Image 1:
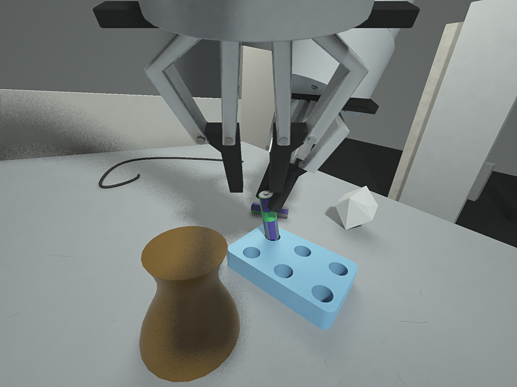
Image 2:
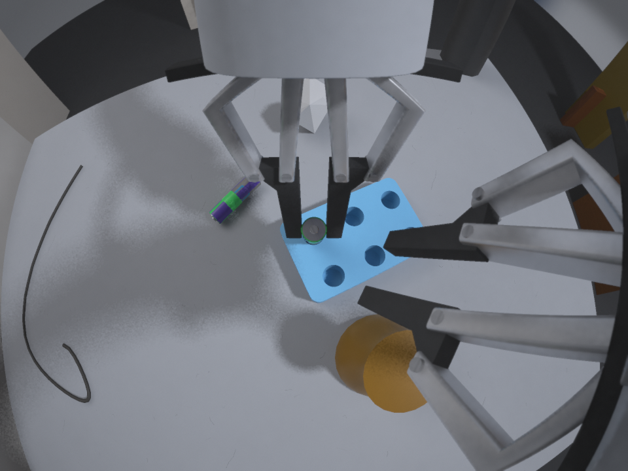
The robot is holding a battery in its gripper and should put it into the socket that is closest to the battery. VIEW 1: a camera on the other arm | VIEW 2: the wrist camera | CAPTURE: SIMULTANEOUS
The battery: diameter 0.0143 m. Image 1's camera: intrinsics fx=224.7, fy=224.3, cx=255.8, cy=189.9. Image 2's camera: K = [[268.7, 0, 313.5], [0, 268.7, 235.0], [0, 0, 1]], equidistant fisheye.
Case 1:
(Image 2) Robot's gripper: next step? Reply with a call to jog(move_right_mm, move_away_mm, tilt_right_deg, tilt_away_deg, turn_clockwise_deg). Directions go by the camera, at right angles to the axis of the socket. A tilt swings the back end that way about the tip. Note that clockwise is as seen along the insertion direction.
jog(-0.3, 0.7, 0, 14, 0)
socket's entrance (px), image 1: (272, 236)
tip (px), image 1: (272, 235)
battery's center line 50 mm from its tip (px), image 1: (266, 194)
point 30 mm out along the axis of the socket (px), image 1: (275, 210)
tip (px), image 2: (313, 234)
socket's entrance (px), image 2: (313, 234)
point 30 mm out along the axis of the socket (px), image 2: (313, 220)
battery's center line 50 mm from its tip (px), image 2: (314, 229)
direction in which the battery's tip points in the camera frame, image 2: [0.00, 0.06, 1.00]
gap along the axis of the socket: 2 mm
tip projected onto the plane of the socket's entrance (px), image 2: (313, 235)
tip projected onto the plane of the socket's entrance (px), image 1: (272, 236)
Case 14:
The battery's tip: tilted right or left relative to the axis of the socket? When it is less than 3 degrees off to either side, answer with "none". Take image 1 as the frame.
right
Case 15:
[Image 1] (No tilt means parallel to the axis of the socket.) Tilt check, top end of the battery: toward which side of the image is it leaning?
Left
